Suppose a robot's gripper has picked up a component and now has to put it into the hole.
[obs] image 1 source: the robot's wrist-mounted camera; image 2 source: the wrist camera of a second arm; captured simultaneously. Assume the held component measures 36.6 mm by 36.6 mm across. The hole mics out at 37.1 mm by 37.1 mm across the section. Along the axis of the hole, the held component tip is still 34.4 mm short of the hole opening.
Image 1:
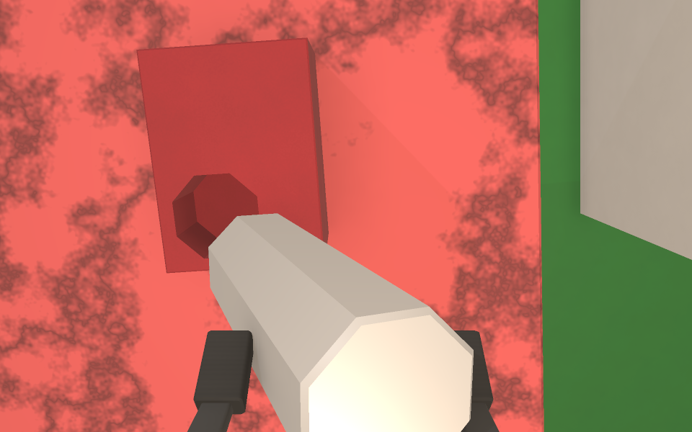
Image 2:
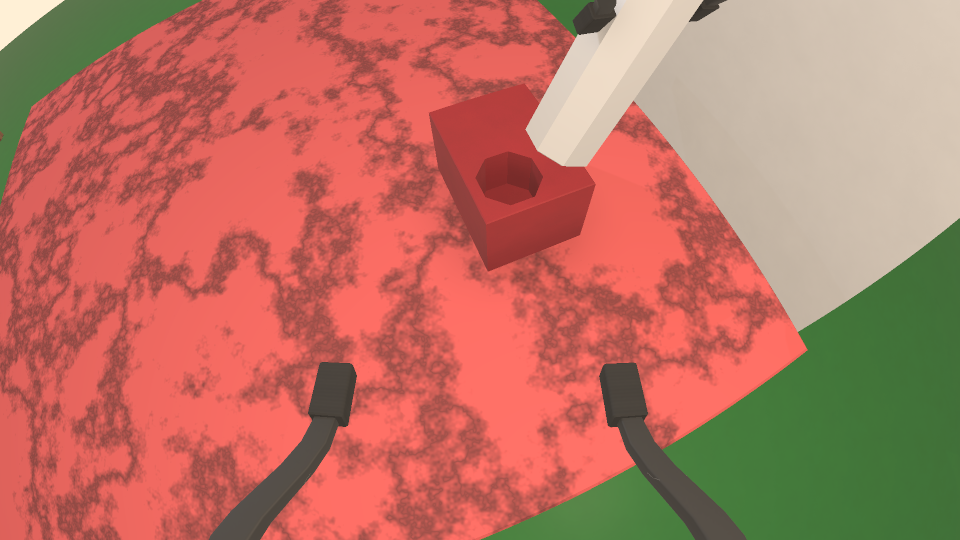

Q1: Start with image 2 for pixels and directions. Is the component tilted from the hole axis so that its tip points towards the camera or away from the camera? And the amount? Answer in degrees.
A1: 11° towards

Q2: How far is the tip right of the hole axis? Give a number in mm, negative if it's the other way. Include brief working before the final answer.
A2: Tip at (559, 142), hole at (509, 177)
Gap along the axis ≈ 34.4 mm
Pushed straight in, it lands at (552, 180)
Its miss has a component of 43.6 px right
Scale that way ≈ 1.7 px/mm
Offset = 43.6 / 1.7 = 25.6 mm
Final answer: 25.6

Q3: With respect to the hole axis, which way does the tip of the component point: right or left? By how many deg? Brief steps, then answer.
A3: Tip at (559, 142)
50 mm back along its center line: (605, 69)
If it were straight, that would be at (570, 70)
The difference has a component of 36.4 px right
At about 2.19 px/mm, that's 36.4 / 2.19 = 16.6 mm
Its back end leans asin(16.6 / 50) = 19° that way, so its tip points left
Final answer: 19° left

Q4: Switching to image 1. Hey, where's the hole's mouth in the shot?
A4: (216, 216)

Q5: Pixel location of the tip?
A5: (258, 261)

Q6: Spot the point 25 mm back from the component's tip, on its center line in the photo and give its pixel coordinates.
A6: (275, 279)

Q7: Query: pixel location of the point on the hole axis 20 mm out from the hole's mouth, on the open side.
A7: (205, 225)

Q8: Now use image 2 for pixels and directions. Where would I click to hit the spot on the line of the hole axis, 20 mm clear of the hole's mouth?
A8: (510, 155)

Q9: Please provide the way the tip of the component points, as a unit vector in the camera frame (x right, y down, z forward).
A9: [-0.32, 0.52, 0.79]

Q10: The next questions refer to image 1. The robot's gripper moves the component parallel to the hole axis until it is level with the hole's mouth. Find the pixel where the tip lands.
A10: (270, 240)

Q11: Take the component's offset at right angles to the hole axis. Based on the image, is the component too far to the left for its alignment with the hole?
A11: No
